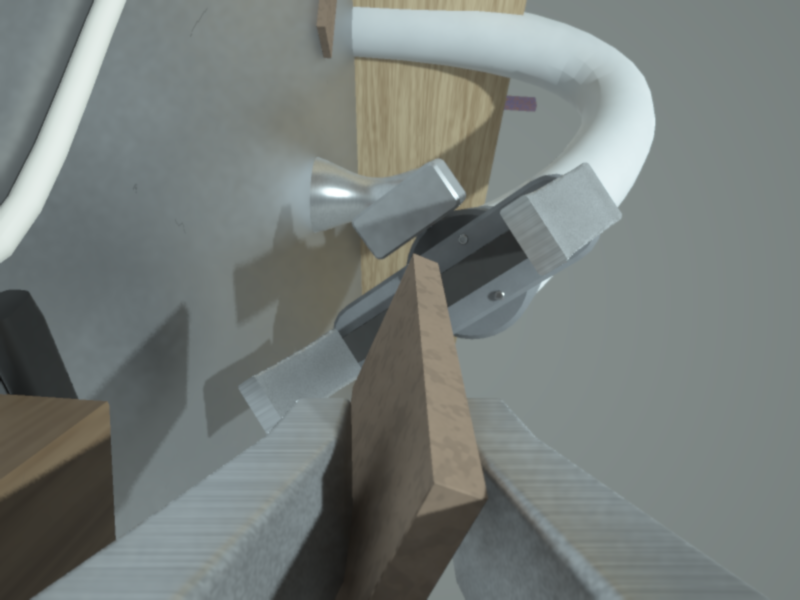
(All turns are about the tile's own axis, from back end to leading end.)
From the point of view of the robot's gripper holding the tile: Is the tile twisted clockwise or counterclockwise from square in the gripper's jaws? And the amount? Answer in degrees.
23° clockwise
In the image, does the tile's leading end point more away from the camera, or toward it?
Away
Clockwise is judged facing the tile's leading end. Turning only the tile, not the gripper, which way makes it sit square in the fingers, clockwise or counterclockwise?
Clockwise
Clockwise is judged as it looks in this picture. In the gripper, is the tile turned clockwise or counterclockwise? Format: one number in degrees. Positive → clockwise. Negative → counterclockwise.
23
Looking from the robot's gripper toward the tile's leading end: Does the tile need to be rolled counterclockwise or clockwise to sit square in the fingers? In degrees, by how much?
23° counterclockwise
